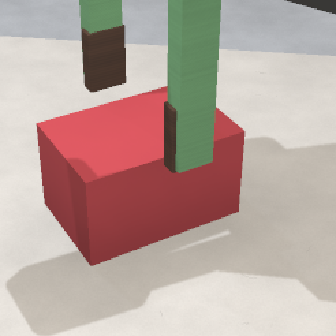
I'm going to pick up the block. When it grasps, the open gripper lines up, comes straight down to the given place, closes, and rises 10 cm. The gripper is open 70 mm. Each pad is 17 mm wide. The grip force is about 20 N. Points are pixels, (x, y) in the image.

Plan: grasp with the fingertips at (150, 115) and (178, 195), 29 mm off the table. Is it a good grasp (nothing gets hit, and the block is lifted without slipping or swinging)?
Yes.
